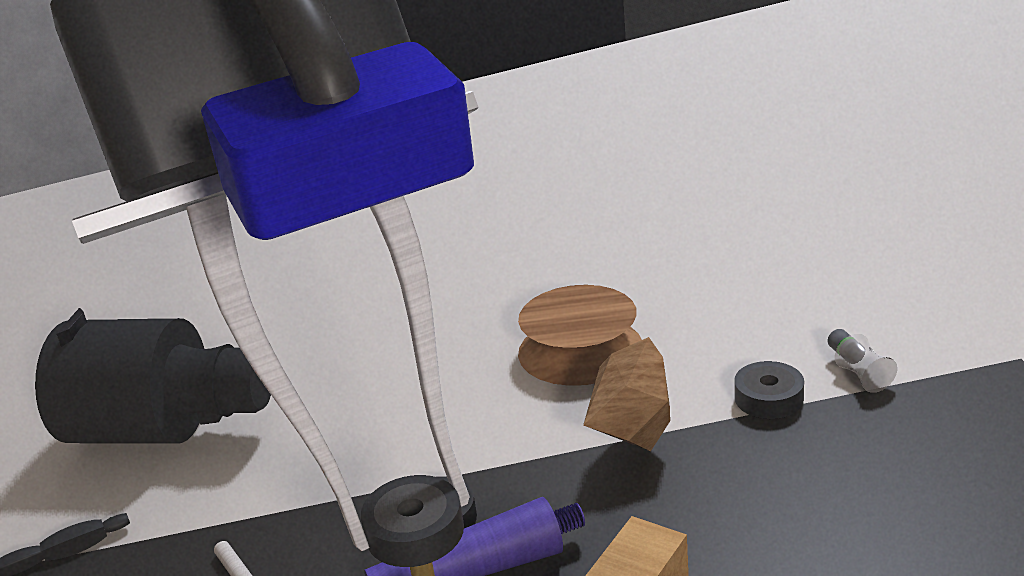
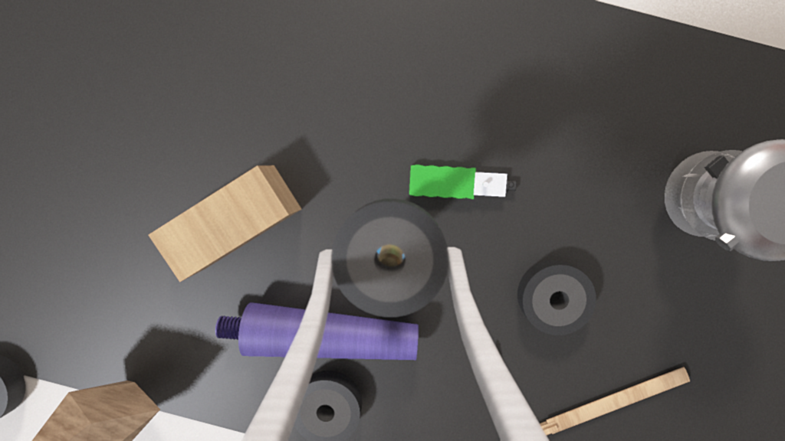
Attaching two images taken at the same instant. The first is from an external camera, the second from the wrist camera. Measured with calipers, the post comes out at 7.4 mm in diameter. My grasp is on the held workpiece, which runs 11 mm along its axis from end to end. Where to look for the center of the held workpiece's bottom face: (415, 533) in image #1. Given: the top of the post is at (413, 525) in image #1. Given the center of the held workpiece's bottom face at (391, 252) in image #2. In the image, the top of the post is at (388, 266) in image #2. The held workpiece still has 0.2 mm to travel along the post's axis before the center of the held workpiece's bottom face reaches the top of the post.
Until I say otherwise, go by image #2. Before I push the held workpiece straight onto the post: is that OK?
Not yet. Shift the held workpiece 0.8 mm left and 4.1 mm down in the image. Then push it straight on.
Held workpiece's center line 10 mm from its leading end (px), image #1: (410, 509)
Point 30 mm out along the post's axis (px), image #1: (398, 450)
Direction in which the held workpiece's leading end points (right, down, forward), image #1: [0.11, 0.86, 0.50]
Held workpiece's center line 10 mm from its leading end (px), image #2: (389, 259)
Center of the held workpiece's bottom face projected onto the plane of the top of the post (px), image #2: (391, 252)
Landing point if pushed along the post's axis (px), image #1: (415, 534)
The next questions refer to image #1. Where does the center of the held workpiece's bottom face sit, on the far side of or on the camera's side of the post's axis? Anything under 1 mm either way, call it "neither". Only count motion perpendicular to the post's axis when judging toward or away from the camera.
Camera's side
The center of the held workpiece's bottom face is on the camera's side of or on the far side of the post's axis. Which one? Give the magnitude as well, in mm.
Camera's side, 4.2 mm
